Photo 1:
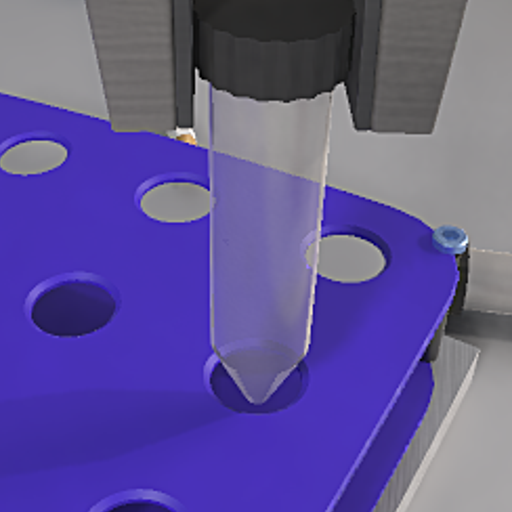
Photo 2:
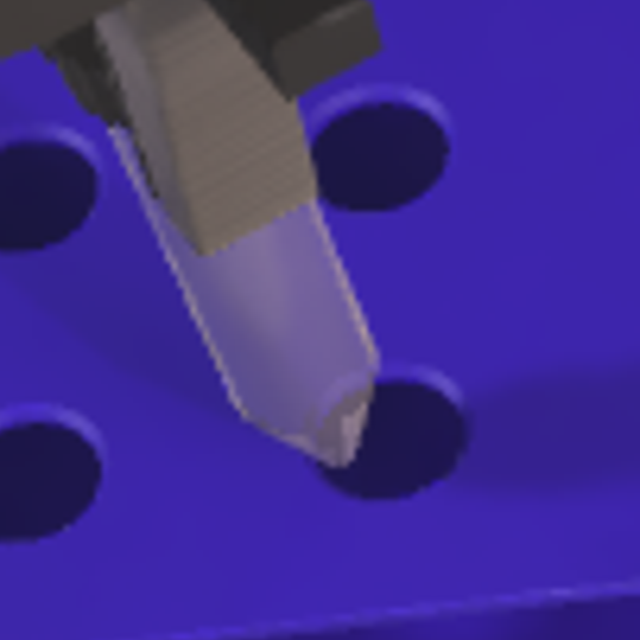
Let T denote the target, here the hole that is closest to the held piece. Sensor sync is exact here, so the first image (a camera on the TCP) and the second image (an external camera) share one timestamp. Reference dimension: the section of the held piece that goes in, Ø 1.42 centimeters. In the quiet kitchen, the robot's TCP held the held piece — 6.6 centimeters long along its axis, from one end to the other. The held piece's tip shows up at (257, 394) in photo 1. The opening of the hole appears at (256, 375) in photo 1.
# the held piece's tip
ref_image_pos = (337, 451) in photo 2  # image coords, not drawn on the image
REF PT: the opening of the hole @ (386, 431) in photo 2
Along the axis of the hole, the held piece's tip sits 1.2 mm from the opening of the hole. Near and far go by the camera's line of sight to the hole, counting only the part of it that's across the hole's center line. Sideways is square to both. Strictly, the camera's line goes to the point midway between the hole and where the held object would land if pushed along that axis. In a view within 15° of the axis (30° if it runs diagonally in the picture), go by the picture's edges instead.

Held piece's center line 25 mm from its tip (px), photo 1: (262, 276)
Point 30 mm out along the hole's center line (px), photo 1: (261, 224)
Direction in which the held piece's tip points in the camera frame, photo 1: [0.02, 0.60, 0.80]
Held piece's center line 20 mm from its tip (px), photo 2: (283, 325)
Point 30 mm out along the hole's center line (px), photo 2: (322, 230)
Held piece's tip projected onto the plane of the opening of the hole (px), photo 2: (339, 458)
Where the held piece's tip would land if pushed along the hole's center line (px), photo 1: (256, 400)

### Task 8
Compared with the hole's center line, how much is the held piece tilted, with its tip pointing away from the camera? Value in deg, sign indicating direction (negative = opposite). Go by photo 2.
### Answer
1

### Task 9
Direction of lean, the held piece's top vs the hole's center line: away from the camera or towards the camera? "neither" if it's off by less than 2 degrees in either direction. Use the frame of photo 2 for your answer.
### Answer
neither

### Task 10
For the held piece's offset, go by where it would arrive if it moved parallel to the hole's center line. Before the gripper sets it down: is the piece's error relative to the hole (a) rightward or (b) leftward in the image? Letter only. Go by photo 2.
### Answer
b

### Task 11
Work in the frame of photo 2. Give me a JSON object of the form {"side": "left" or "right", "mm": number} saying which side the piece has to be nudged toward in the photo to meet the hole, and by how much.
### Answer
{"side": "right", "mm": 5.1}

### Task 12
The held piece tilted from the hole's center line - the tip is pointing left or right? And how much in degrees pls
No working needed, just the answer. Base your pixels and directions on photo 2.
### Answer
3 degrees right

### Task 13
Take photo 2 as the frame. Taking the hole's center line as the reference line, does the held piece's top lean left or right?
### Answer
Left

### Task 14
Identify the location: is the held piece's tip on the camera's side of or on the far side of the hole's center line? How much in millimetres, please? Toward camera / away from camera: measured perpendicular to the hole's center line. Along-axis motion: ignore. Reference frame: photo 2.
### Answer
1.4 mm to the camera's side

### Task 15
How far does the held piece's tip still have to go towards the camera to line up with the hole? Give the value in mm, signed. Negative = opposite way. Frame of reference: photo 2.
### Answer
-1.4
